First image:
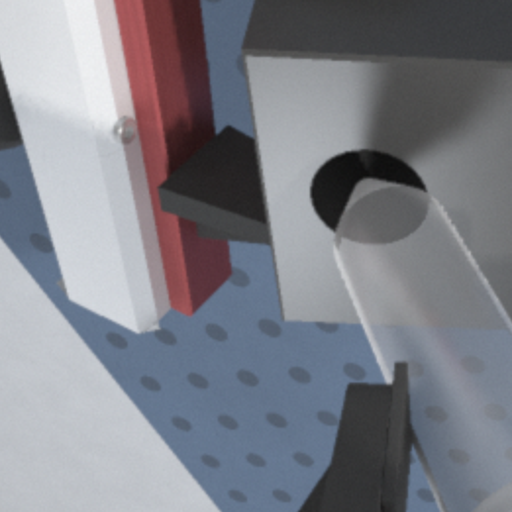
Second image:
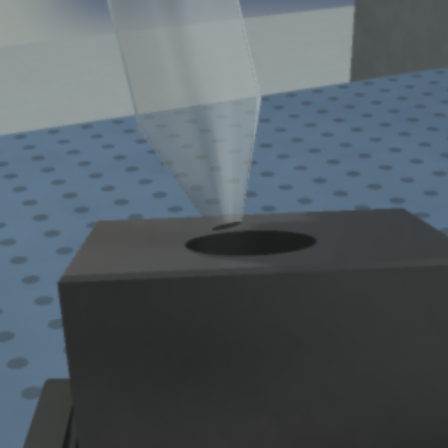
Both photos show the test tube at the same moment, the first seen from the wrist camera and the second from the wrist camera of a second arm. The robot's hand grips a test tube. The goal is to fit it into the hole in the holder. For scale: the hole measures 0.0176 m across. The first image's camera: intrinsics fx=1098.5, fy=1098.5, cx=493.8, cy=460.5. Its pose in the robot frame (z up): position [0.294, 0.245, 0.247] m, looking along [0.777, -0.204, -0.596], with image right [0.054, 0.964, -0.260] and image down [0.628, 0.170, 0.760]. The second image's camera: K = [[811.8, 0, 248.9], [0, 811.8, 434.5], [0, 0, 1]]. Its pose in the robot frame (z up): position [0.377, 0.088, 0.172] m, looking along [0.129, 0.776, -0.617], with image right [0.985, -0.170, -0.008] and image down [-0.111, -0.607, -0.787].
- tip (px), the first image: (368, 191)
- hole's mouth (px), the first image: (369, 199)
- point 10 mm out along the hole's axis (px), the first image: (363, 244)
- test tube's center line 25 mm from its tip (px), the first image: (413, 281)
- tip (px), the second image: (226, 226)
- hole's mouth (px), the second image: (250, 242)
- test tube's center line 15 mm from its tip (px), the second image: (199, 111)
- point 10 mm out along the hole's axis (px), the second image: (248, 163)
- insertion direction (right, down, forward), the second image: [0.03, 0.91, 0.41]
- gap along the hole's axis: 2.2 mm
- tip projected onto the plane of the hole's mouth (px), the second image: (227, 243)
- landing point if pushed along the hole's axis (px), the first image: (369, 181)

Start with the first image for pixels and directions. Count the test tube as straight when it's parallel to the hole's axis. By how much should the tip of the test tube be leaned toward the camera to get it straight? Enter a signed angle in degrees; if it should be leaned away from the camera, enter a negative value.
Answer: 14°

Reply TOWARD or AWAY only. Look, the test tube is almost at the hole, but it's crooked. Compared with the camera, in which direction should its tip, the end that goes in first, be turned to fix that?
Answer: TOWARD

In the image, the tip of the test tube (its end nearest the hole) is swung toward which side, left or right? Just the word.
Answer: left

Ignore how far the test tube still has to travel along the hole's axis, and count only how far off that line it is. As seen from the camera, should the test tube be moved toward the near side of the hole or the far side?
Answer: far

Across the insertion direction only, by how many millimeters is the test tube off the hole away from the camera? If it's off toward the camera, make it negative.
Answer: -3.1 mm

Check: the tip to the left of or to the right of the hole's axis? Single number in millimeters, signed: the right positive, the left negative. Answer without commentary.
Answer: -0.4
